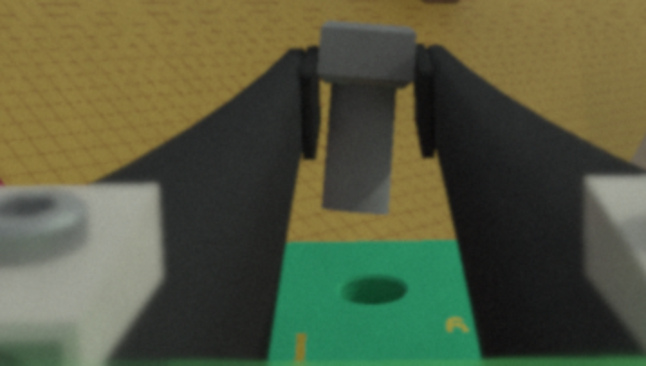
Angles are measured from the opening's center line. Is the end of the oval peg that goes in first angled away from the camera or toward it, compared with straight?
toward

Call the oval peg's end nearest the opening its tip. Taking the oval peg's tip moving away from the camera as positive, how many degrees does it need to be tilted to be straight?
27°

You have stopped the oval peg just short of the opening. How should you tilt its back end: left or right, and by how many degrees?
Left, 6°

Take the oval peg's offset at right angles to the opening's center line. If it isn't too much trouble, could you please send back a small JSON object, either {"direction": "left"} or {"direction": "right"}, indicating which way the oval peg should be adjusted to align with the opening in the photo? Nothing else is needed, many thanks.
{"direction": "right"}

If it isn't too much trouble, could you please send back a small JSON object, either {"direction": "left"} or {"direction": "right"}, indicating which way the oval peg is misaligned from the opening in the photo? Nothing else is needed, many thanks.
{"direction": "left"}

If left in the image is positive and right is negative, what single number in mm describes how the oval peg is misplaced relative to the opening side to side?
+2.2 mm

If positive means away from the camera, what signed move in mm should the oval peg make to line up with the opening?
+2.8 mm
